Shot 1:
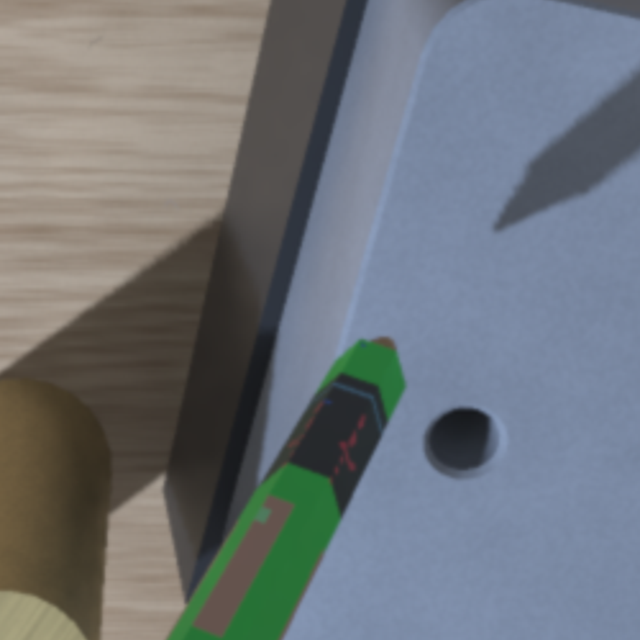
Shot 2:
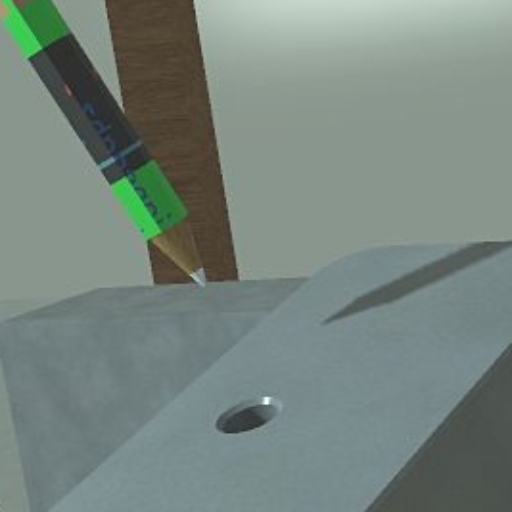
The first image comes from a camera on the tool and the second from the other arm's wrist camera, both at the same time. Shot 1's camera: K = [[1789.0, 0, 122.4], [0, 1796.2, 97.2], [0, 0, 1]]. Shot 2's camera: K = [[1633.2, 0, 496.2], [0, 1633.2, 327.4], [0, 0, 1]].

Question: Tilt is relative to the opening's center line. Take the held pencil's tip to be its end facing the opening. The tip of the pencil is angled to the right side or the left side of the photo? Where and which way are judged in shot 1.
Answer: It is angled to the right side.
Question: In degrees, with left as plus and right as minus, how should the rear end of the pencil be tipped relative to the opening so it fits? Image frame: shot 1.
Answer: -15.2°
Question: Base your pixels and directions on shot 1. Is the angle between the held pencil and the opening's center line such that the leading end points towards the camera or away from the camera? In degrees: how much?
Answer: 10.1° away
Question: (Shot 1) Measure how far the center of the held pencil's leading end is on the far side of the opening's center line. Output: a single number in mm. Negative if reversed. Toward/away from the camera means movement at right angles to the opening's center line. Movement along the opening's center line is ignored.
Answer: -22.6
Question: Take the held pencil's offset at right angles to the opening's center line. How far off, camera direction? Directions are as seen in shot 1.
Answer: 22.6 mm too close to the camera.
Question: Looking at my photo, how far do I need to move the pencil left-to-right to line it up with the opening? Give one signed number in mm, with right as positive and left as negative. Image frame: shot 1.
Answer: +5.1 mm
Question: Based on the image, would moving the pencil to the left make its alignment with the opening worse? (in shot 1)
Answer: Yes
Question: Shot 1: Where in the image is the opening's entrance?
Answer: (465, 442)
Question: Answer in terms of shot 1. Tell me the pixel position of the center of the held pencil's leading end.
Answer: (389, 338)
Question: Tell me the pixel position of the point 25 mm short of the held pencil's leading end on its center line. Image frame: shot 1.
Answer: (341, 425)
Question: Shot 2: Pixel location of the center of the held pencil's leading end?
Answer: (205, 285)
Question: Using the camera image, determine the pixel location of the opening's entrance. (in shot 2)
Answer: (249, 414)
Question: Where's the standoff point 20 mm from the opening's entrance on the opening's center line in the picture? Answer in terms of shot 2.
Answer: (204, 294)
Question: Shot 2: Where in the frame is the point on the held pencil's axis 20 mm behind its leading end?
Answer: (134, 175)
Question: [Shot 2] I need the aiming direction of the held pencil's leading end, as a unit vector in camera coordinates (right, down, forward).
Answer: [0.50, 0.83, 0.23]
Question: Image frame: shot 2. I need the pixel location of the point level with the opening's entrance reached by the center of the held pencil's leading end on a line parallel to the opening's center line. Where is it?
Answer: (231, 356)
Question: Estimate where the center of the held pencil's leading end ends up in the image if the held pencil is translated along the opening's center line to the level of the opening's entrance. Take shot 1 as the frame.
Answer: (377, 289)
